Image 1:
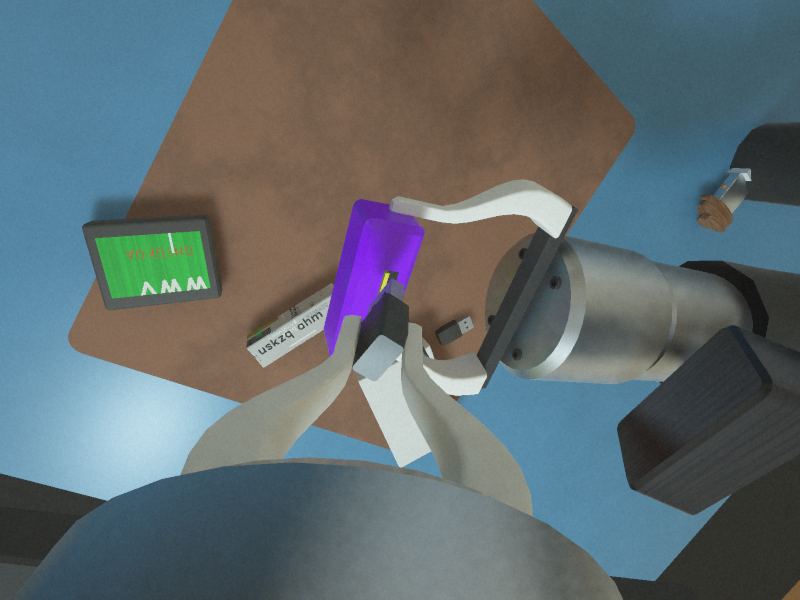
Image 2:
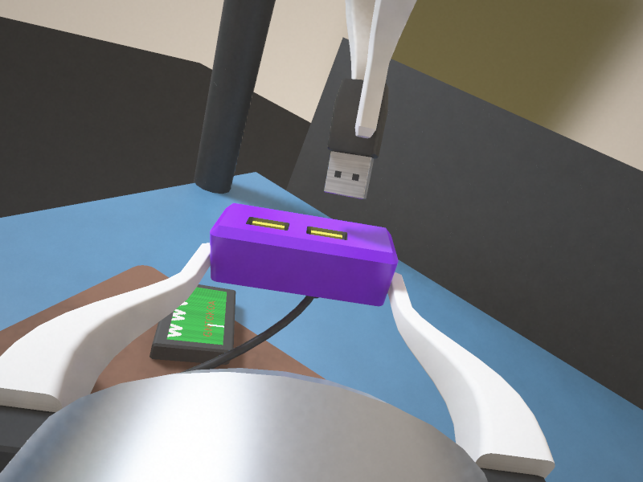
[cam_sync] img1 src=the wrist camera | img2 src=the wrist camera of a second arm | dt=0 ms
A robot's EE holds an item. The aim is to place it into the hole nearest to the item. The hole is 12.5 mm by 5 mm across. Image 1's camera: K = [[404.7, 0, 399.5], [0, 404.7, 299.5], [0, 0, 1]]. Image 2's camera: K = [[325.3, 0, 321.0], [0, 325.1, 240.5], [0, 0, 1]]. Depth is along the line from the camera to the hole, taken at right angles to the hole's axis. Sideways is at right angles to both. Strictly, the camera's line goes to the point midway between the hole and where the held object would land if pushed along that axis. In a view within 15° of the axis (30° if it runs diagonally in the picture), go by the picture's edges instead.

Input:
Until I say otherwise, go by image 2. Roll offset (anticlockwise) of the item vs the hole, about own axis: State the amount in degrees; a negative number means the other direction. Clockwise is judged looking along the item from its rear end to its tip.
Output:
-19.5

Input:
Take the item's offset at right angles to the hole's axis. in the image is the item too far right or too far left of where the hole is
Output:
too far right

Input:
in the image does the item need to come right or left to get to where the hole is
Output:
left

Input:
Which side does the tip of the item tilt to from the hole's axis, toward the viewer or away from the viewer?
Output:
Toward

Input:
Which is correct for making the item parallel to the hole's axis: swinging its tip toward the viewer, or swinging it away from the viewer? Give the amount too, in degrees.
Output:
Away, 19.5°

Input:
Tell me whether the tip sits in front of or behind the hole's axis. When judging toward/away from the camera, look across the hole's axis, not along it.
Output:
Behind

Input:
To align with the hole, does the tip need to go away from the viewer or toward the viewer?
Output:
Toward

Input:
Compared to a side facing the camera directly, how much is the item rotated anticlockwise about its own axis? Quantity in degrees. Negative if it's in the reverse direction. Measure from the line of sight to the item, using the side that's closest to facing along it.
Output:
-14.0

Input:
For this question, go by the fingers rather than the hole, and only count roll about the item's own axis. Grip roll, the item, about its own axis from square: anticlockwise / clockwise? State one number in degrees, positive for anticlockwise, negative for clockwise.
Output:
-28.1

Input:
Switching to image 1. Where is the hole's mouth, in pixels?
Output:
(386, 287)

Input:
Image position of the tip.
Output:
(386, 296)

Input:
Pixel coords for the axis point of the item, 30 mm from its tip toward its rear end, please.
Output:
(378, 356)

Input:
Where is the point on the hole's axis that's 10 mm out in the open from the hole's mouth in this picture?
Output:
(395, 304)

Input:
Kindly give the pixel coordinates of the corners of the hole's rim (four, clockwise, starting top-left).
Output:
(384, 270), (399, 272), (388, 304), (374, 303)

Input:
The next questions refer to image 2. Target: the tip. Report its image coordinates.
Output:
(344, 195)

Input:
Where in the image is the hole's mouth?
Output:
(327, 233)

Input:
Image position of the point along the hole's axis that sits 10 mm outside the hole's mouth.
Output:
(333, 202)

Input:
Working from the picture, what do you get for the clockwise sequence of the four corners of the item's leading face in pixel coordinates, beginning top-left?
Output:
(323, 191), (328, 192), (366, 199), (363, 199)

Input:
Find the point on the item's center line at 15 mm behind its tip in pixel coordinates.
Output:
(354, 143)

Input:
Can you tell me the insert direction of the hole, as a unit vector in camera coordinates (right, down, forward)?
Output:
[-0.16, 0.85, 0.51]

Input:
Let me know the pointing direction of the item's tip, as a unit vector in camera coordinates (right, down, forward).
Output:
[-0.17, 0.97, 0.19]

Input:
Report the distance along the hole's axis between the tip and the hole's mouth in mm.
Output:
11.0 mm

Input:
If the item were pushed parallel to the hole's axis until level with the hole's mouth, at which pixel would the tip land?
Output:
(337, 228)

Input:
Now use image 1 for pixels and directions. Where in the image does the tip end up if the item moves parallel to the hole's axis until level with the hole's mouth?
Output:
(377, 277)
